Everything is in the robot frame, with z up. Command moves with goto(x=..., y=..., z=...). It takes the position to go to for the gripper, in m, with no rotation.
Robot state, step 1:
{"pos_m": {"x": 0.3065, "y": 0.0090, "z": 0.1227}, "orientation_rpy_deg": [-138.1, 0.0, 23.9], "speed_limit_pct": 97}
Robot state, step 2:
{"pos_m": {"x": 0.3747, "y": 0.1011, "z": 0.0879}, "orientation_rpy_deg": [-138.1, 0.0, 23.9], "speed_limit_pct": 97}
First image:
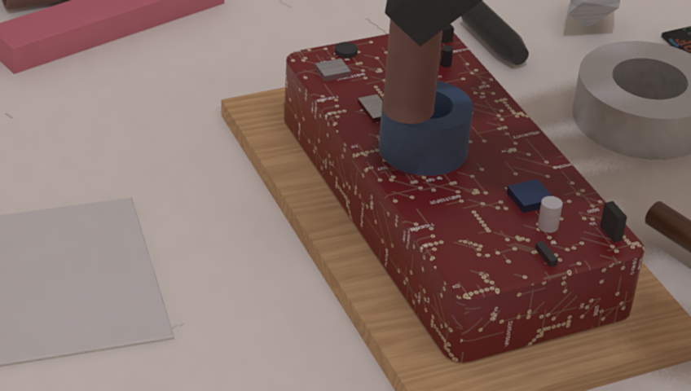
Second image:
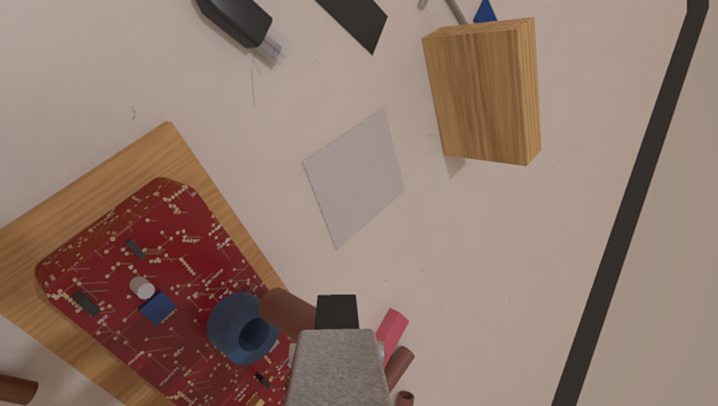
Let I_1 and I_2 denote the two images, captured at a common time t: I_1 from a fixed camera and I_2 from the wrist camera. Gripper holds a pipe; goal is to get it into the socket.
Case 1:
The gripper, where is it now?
{"x": 0.3747, "y": 0.1011, "z": 0.0879}

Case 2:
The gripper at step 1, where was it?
{"x": 0.3065, "y": 0.0090, "z": 0.1227}

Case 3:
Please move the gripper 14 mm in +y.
goto(x=0.3747, y=0.1151, z=0.0879)
